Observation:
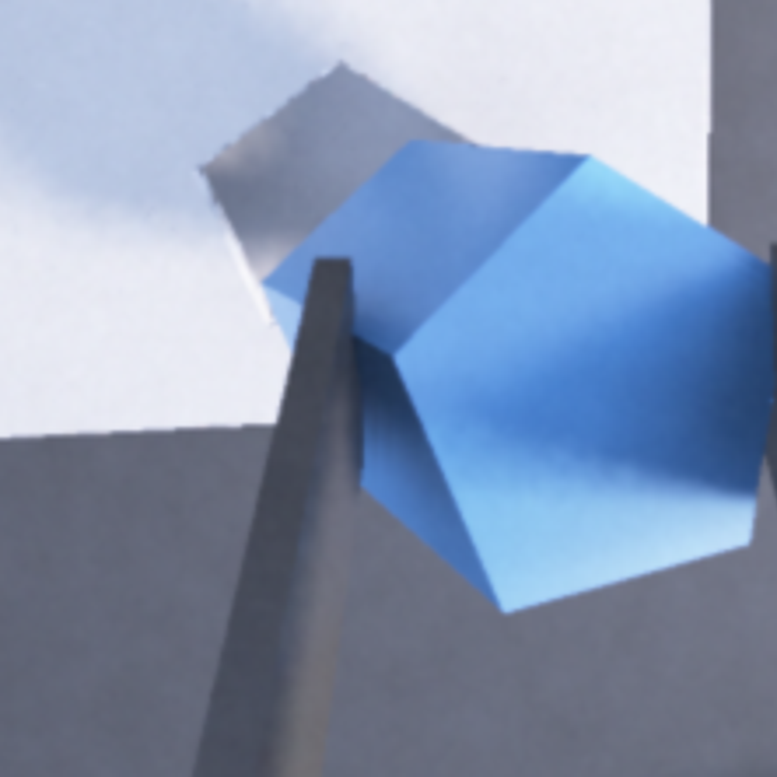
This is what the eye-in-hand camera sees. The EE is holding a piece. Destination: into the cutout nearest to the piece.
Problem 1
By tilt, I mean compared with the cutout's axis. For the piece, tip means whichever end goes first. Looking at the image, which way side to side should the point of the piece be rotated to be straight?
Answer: Right

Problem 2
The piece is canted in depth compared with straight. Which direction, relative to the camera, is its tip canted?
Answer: Away from the camera

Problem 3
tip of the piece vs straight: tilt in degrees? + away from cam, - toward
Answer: +26°

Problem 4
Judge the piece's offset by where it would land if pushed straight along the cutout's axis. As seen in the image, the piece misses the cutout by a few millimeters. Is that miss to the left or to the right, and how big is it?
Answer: To the right, 11.1 mm

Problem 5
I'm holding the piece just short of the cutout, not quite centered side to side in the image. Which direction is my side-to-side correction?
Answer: Leftward.

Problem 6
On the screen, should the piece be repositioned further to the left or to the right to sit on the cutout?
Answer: It should be repositioned further to the left.
